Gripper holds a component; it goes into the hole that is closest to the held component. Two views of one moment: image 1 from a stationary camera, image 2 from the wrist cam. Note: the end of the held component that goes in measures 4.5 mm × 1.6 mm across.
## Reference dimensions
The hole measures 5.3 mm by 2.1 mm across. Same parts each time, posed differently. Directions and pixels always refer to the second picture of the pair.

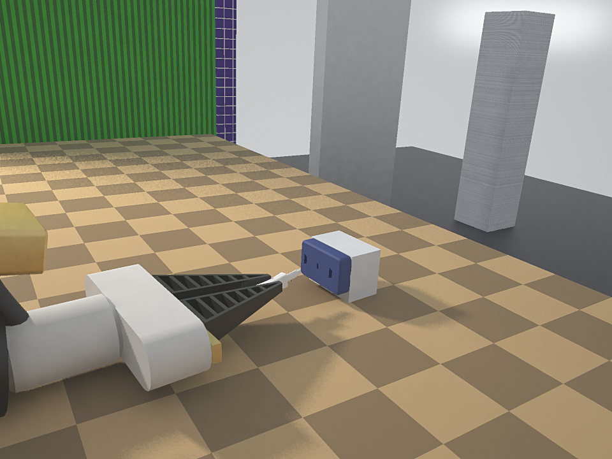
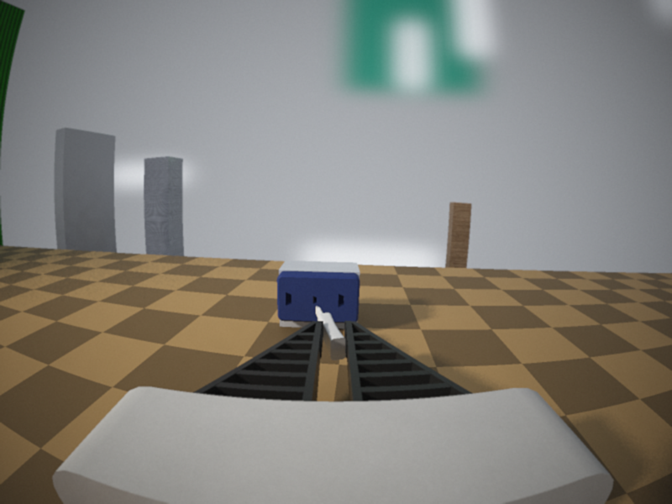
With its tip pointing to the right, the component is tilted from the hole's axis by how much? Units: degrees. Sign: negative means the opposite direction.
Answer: -14.7
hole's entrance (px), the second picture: (314, 300)

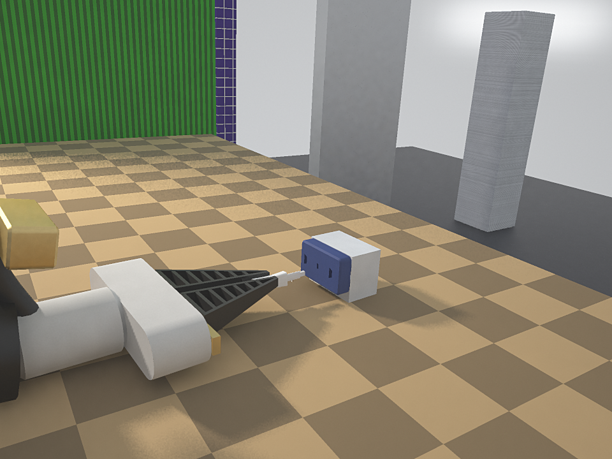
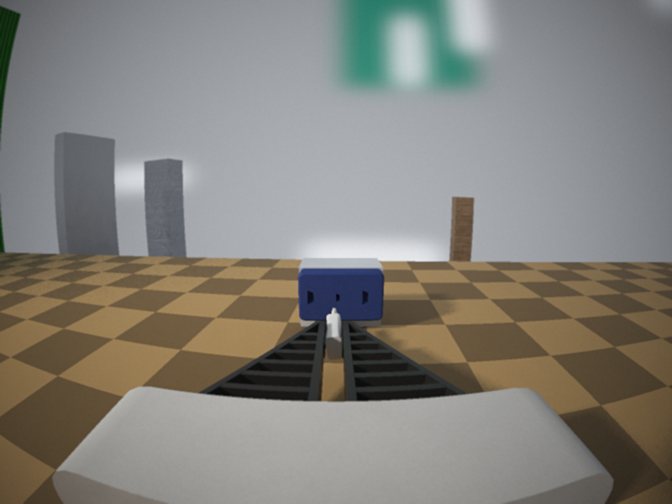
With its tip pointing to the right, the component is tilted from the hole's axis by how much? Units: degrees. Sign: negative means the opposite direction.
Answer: 0.0
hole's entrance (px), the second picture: (337, 297)

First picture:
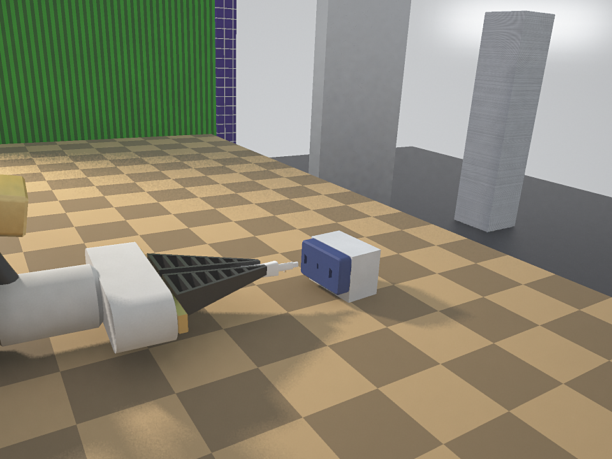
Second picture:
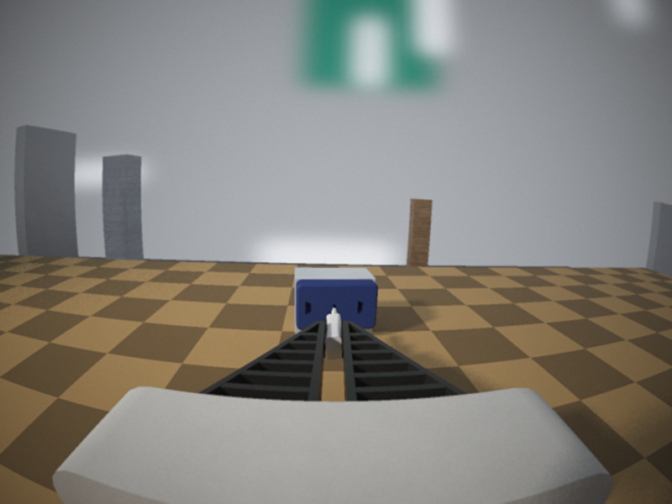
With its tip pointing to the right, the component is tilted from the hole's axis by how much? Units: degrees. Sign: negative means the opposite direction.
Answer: 7.0
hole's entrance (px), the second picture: (334, 307)
